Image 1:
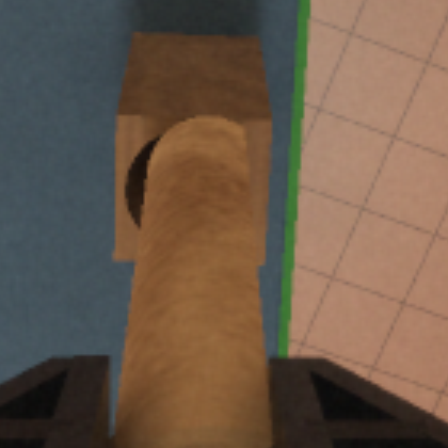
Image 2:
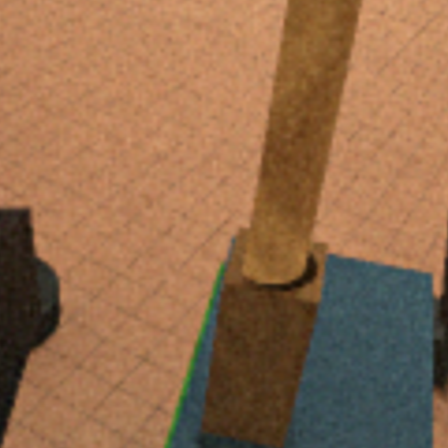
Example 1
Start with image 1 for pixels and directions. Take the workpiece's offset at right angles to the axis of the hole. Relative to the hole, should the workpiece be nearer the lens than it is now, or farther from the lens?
Farther
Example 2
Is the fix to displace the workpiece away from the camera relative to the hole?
Yes
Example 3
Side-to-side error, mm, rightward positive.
2.0 mm
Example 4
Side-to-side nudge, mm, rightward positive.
-2.0 mm
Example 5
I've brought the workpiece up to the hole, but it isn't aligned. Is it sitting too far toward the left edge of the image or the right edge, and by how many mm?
The right edge, 2.0 mm
